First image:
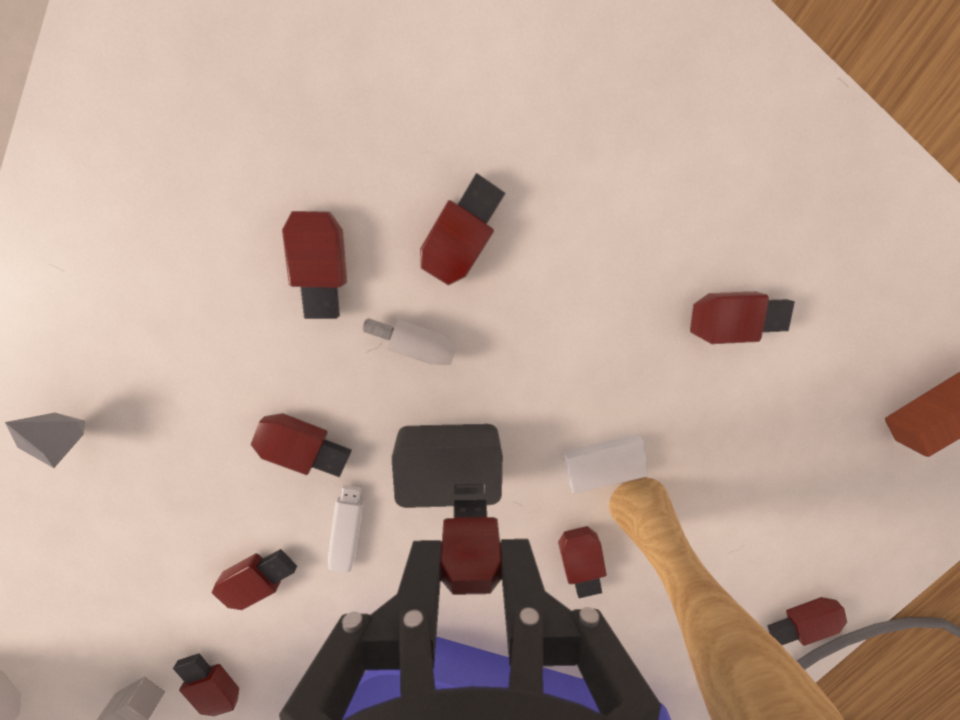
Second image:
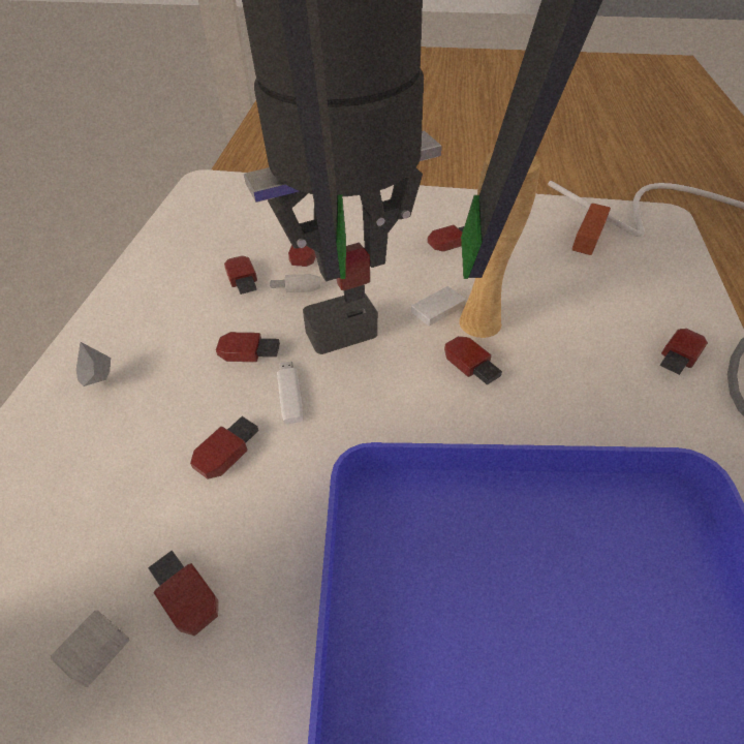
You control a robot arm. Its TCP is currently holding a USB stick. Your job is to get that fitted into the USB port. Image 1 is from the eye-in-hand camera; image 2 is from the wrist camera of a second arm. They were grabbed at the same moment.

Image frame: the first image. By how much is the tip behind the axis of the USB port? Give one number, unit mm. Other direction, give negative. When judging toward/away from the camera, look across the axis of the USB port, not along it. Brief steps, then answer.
The first image: tip at (470, 504), USB port at (469, 489)
The second image: tip at (354, 298), USB port at (355, 312)
Let g be the gap along the axis, d the offset away from the first image's camera, and s the offset to the right in the first image
s ≈ 0.1 mm
In the first image it looks 5.4 mm out along the axis: 0.58 g + 0.81 d = 5.4
In the second image it looks 8.8 mm out along the axis: 0.75 g - 0.61 d + 0.26 s = 8.8
Solving: g = 10.8 mm, d = -1.1 mm
Answer: -1.1
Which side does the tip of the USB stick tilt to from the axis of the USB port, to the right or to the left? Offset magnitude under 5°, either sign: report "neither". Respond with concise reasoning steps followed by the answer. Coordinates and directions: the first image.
Tip at (470, 504)
30 mm back along its center line: (471, 568)
If it were straight, that would be at (473, 567)
The difference has a component of 2.2 px to the left
At about 3.27 px/mm, that's 2.2 / 3.27 = 0.7 mm
Its back end leans asin(0.7 / 30) = 1° that way, so its tip points to the right
Answer: neither
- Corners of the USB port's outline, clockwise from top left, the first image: (453, 484), (484, 483), (484, 493), (453, 494)
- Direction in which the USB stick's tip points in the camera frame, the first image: [-0.03, -0.34, 0.94]
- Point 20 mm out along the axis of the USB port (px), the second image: (354, 287)
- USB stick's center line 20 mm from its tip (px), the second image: (353, 272)
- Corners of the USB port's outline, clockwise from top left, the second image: (345, 313), (363, 308), (366, 312), (348, 318)
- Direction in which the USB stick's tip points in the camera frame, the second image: [0.02, 0.65, 0.76]
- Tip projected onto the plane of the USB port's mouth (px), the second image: (355, 311)
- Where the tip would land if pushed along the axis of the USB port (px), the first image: (469, 486)
